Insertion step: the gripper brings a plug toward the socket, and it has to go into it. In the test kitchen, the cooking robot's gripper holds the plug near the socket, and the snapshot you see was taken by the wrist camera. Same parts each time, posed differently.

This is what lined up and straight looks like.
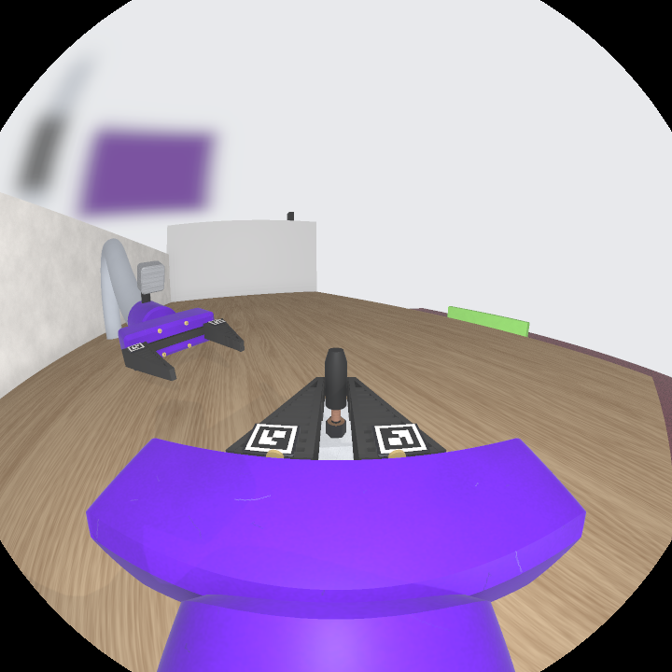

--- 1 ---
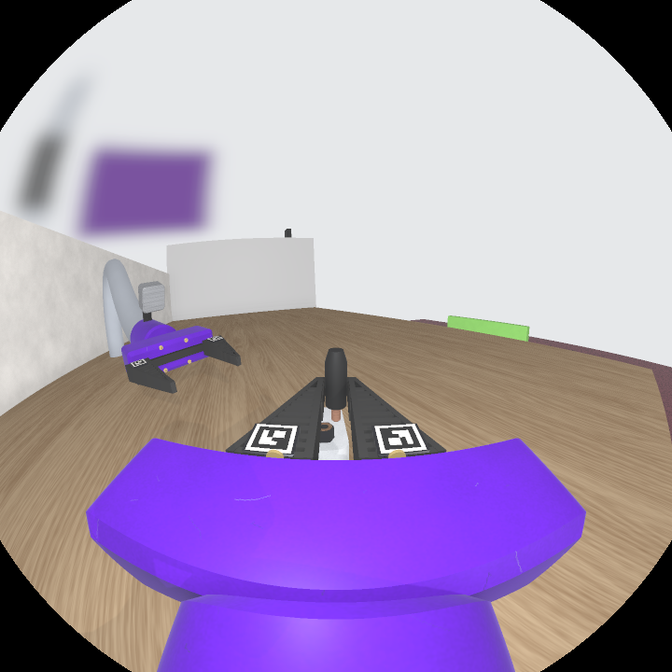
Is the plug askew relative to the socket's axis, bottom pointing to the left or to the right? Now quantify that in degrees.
left, 2 degrees
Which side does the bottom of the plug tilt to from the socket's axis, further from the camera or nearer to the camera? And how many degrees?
further, 4 degrees
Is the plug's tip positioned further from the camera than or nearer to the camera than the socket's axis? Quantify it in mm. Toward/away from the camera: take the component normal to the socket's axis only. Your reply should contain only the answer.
nearer, 6.7 mm
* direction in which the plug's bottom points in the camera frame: [0.00, 0.97, 0.24]

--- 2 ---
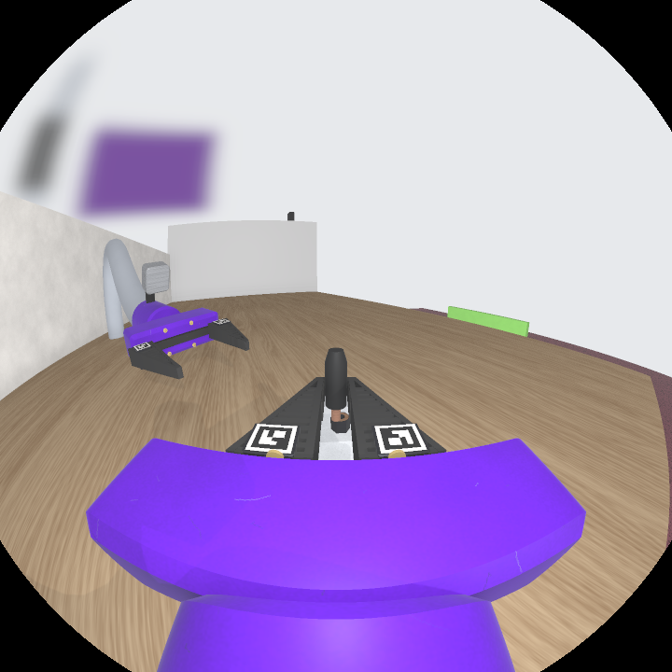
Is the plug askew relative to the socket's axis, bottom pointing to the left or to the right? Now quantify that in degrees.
0 degrees
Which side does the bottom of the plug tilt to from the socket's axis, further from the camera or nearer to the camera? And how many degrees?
0 degrees
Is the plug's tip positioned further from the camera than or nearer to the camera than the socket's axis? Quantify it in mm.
nearer, 6.4 mm
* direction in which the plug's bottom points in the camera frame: [0.00, 0.97, 0.24]
